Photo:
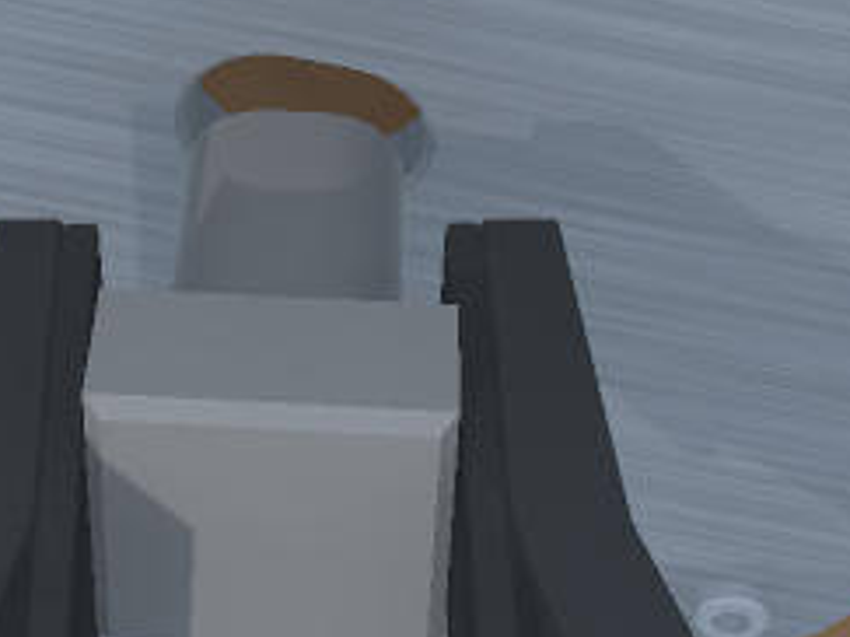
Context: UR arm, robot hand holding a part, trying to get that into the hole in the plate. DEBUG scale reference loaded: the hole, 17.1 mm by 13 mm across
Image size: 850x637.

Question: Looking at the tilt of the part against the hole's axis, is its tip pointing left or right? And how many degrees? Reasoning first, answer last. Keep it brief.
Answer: Tip at [294, 172]
30 mm back along its center line: [269, 517]
If it were straight, that would be at [245, 544]
The difference has a component of 20.6 px right
At about 17.1 px/mm, that's 20.6 / 17.1 = 1.2 mm
Its back end leans asin(1.2 / 30) = 2° that way, so its tip points left
Answer: Left, 2°

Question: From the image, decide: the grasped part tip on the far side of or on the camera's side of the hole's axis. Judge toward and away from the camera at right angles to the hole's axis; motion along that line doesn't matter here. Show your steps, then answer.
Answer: Tip at [294, 172], hole at [304, 134]
Gap along the axis ≈ 3.0 mm
Pushed straight in, it lands at [299, 141]
Its miss has a component of 7.5 px away from the camera
Scale that way ≈ 10.03 px/mm
Offset = 7.5 / 10.03 = 0.7 mm
Answer: Far side

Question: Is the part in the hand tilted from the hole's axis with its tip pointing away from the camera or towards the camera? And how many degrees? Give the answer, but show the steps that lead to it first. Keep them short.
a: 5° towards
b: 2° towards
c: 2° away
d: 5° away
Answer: If it were straight, the part would be seen about 47° from end-on
It's seen about 42° from end-on
Its back end leans 47 - 42 = 5° towards the camera, so its tip points away from the camera
Answer: d

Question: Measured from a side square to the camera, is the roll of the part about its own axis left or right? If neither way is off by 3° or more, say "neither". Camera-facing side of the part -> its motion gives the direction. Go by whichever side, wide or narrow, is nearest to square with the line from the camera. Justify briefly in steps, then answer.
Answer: Across its tip, its midline runs from [188, 167] to [402, 177]
Square to the camera, that would run from [188, 164] to [402, 180]
So it's rolled about 2° left
Answer: neither

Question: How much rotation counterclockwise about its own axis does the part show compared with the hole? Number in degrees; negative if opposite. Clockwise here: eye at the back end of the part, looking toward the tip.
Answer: 9

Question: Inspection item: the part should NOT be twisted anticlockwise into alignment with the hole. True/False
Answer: True

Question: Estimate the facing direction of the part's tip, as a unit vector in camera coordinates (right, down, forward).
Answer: [0.07, -0.56, 0.83]

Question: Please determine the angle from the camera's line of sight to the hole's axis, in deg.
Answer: 46°
